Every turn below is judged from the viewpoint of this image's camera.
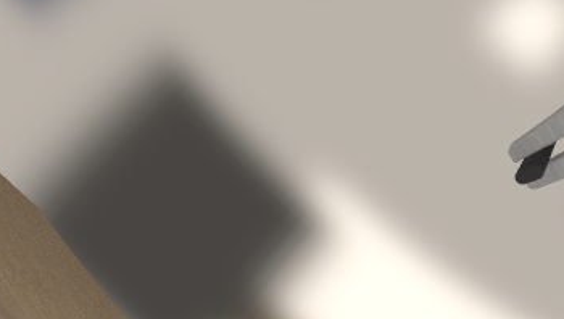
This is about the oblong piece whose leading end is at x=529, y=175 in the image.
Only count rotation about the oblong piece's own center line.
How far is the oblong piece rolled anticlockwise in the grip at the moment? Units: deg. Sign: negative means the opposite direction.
-7
